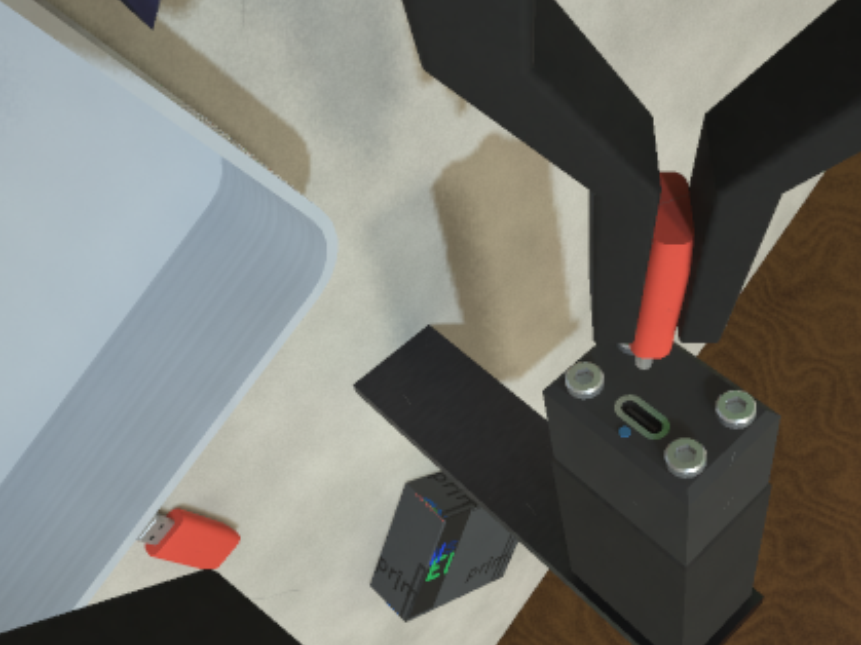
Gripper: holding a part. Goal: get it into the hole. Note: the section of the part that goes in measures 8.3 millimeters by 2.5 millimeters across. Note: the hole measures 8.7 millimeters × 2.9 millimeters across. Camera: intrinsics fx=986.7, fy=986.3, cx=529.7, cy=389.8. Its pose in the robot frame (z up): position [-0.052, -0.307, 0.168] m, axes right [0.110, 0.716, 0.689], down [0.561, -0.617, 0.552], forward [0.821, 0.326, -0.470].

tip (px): x=642, y=347
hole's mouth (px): x=641, y=416
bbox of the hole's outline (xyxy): [621, 400, 663, 433]
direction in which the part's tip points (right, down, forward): [-0.01, 0.52, 0.86]
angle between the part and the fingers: 0 deg
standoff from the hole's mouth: 20.7 mm
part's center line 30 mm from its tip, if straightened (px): x=638, y=209
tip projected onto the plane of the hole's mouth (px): x=644, y=419
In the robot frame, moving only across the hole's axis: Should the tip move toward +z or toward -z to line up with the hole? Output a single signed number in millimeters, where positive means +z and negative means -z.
-0.6
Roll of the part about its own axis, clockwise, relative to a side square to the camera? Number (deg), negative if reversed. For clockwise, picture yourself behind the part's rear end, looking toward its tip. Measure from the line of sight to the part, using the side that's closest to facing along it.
-14
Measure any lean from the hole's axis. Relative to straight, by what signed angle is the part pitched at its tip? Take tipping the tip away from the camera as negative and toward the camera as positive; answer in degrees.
-3°
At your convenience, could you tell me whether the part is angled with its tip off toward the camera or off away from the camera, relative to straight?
Away
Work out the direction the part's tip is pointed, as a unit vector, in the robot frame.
[0.99, -0.05, -0.13]
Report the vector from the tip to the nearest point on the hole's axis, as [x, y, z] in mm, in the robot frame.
[0.0, 0.1, -0.6]
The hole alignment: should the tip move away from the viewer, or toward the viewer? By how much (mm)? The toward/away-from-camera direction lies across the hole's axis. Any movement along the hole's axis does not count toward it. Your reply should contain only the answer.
away, 0.6 mm
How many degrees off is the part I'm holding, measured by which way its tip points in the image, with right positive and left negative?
-7°
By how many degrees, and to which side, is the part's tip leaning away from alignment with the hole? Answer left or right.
7 degrees, left
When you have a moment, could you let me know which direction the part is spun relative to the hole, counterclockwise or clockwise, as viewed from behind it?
Clockwise
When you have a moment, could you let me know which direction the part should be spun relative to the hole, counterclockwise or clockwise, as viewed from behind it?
Counterclockwise
